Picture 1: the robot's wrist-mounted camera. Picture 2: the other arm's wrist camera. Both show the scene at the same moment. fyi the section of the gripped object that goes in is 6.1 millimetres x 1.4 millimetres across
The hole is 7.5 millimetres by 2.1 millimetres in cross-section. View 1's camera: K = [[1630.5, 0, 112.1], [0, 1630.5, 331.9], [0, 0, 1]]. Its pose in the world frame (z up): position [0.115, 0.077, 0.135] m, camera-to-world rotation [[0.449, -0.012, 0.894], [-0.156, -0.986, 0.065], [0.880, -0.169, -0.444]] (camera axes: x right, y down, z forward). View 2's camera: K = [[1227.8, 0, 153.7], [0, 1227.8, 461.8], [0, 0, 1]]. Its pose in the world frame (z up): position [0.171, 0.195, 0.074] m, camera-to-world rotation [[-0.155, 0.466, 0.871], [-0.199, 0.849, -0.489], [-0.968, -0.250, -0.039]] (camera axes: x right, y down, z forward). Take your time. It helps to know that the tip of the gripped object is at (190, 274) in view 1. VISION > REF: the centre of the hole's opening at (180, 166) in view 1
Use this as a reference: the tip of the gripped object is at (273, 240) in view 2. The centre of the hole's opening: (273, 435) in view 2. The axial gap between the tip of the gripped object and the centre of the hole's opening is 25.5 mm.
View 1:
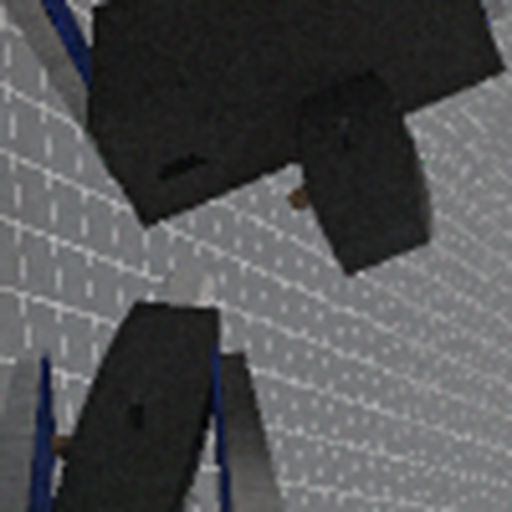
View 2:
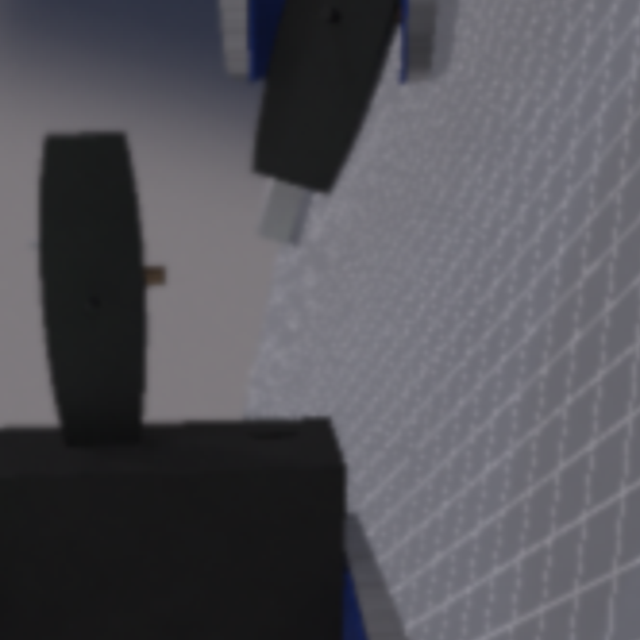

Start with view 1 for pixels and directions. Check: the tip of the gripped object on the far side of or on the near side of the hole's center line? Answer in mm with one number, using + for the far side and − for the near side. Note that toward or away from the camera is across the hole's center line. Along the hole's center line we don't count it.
1.3
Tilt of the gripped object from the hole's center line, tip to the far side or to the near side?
Near side
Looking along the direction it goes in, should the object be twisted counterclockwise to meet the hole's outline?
Yes.
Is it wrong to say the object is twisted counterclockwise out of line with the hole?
Yes
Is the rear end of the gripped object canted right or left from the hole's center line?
Left
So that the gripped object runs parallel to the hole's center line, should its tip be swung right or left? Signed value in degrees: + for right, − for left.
-14.0
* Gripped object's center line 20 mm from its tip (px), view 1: (152, 396)
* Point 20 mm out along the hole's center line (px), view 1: (184, 241)
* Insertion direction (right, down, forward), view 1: [0.01, -0.53, 0.85]
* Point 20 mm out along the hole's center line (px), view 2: (273, 286)
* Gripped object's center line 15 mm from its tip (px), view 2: (310, 118)
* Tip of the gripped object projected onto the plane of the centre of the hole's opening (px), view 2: (273, 431)
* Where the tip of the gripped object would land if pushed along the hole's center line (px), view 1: (183, 175)
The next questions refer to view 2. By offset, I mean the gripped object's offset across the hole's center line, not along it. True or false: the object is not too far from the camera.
False
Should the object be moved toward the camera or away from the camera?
toward the camera
